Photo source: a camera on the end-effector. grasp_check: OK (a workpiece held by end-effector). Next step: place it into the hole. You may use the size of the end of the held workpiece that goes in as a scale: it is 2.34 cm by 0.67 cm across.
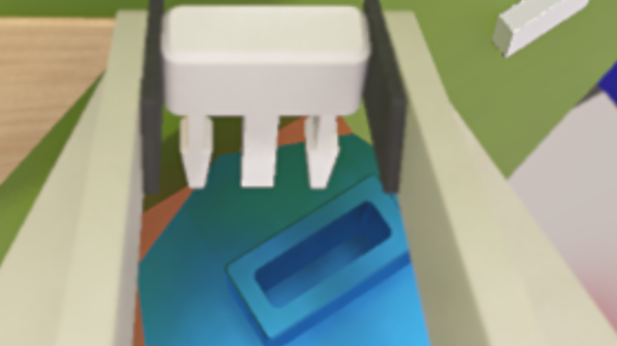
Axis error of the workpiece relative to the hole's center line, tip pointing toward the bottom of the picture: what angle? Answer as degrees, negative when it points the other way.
13

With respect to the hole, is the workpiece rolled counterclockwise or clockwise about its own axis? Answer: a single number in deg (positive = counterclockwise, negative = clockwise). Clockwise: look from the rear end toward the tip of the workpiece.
-31

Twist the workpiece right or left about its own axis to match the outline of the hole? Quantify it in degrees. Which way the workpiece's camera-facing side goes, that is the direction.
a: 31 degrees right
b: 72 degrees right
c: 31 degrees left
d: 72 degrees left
a

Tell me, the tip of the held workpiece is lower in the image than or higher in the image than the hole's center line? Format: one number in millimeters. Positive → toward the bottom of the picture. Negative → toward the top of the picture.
-8

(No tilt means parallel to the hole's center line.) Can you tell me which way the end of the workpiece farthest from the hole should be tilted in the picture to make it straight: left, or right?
Left

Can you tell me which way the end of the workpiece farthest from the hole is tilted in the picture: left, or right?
Right

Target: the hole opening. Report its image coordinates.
[323, 253]

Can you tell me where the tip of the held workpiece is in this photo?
[256, 169]

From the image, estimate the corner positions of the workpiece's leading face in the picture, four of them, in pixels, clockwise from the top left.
[189, 150], [322, 150], [325, 187], [188, 187]

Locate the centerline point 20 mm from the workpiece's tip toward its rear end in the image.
[261, 95]

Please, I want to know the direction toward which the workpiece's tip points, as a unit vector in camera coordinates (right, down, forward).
[0.00, 0.65, 0.76]

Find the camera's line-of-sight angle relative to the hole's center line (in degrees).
14

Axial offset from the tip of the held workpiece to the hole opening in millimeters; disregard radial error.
Unclear from nearly end-on: probably 18 to 39 mm. A look from the side would help.

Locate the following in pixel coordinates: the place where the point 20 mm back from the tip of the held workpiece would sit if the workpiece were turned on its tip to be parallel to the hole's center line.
[254, 124]

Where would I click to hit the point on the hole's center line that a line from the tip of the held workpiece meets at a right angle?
[328, 219]
